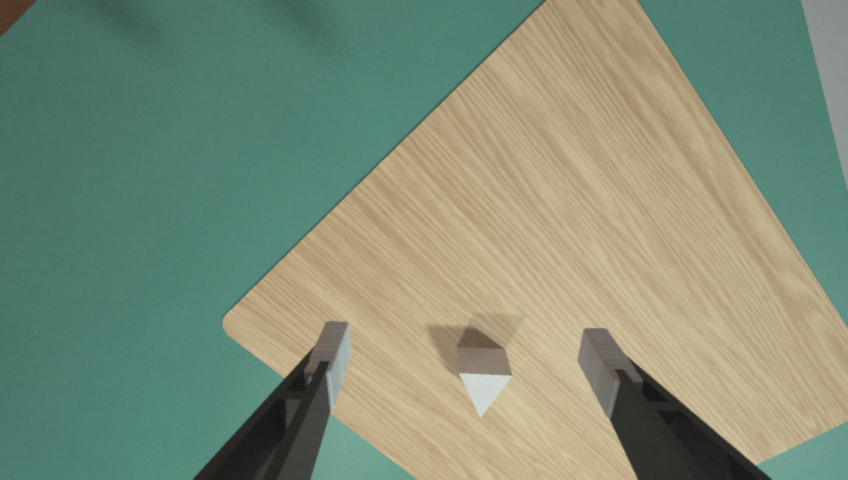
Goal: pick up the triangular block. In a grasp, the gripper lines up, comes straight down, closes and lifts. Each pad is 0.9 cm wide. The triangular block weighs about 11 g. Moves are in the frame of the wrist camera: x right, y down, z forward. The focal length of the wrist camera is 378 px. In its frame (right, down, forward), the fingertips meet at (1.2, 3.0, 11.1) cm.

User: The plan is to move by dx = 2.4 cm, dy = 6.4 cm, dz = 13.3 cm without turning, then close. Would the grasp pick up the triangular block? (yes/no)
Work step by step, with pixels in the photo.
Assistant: Open fingertips: (427, 383) and (531, 386)
Their height above the table: 0.7 cm
Way in: clear.
The fingers overlap it by 1.8 cm from their tips.
Width at the pads: 1.3 cm
Once gripped, the pads press on it about 25° from head-on.
Weight: about 11 g
Center of mass: (481, 375), 1.3 cm horizontally from the middle of where it's gripped
The pads can hold that.
Answer: yes

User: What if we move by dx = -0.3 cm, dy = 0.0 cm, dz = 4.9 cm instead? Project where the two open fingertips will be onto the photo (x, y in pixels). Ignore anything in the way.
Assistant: (365, 307) and (524, 311)

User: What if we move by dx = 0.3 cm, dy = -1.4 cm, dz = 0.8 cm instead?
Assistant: (364, 287) and (578, 292)

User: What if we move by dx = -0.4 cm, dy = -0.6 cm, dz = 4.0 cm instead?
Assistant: (360, 296) and (528, 300)

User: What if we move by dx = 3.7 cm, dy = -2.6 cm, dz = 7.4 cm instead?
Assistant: (455, 246) and (593, 249)
